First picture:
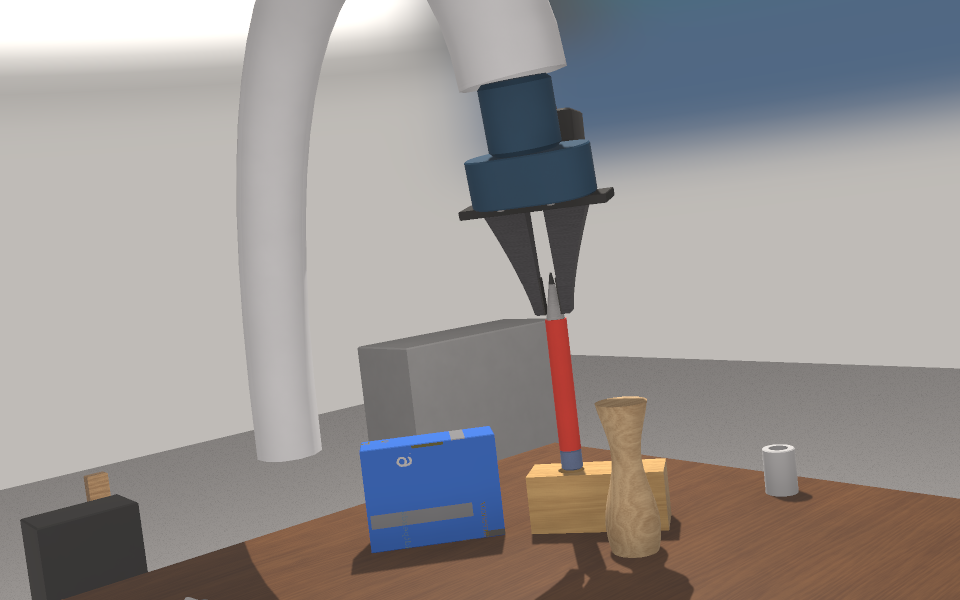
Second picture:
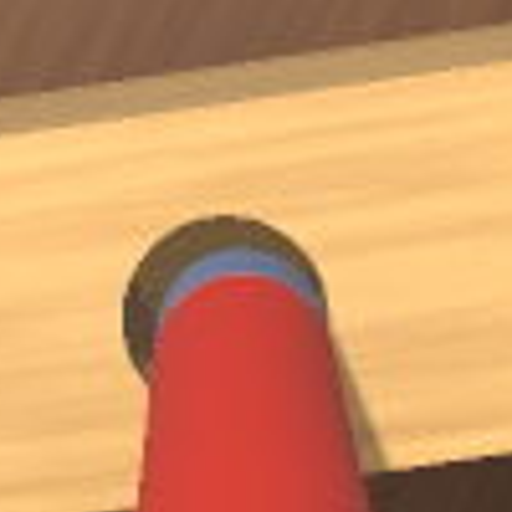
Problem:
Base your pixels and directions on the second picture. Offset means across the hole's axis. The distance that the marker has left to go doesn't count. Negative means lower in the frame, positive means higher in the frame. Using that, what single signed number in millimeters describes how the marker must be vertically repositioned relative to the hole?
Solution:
+0.8 mm

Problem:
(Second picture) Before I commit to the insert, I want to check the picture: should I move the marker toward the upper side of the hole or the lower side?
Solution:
Move it toward the upper side in the picture.

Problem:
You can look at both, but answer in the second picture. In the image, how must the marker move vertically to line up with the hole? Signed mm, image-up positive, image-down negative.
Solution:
+0.8 mm

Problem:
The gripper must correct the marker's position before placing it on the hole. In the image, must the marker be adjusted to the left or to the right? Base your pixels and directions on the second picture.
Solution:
To the left
